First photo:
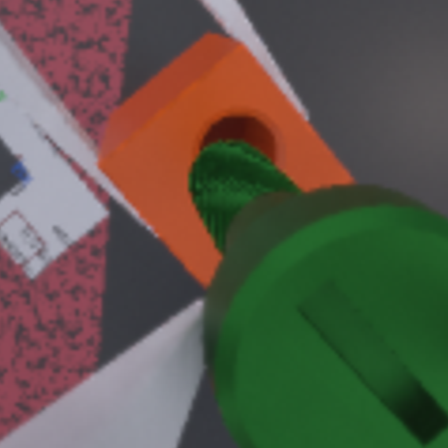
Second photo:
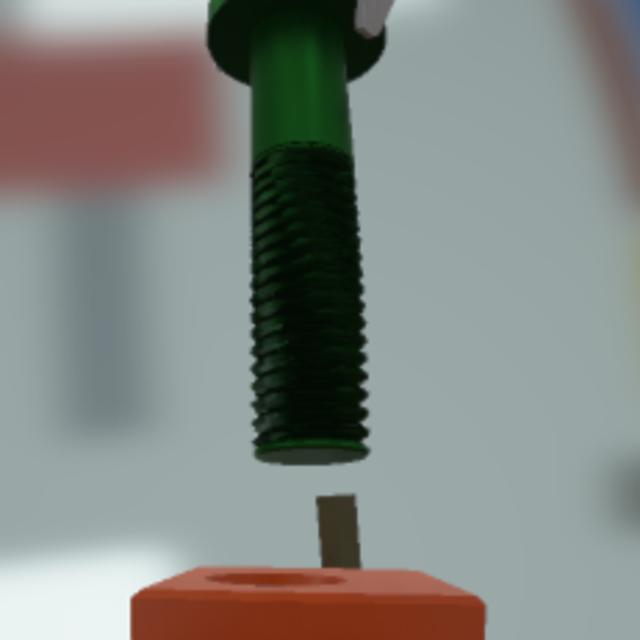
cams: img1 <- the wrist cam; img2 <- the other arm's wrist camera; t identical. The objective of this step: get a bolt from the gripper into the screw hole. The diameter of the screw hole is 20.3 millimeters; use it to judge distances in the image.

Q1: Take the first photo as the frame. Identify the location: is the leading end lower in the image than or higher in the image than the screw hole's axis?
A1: Lower

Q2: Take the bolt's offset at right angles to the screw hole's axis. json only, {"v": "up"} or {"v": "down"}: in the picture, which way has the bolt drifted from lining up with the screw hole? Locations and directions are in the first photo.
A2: {"v": "down"}
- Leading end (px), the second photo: (311,457)

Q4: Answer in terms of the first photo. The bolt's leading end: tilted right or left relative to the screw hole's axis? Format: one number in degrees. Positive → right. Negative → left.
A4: -3.2
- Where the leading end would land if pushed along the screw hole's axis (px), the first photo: (220,165)
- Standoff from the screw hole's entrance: 20 mm
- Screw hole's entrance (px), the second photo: (275,578)
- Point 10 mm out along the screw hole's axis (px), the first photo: (244,160)
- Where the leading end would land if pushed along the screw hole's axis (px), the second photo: (309,580)
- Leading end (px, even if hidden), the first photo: (228,180)
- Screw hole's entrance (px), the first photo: (239,154)
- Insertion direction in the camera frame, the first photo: [-0.24, -0.20, 0.95]
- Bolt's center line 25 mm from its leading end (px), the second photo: (307,315)
